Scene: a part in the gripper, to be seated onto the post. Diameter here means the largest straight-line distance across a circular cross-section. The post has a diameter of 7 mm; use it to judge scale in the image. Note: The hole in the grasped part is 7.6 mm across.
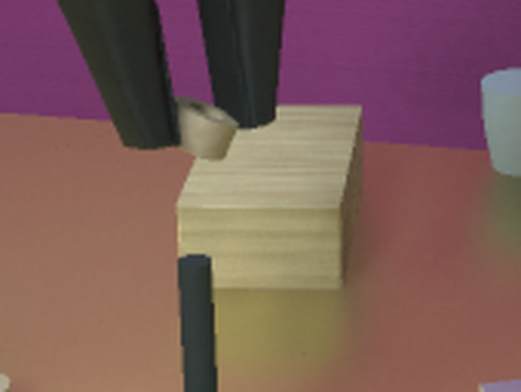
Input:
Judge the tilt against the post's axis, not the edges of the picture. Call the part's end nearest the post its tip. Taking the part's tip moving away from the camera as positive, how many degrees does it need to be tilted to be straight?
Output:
5°
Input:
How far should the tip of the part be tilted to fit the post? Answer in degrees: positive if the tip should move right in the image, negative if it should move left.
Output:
+25°
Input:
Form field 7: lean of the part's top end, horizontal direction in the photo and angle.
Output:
Right, 25°
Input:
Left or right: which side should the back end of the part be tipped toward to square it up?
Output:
Left
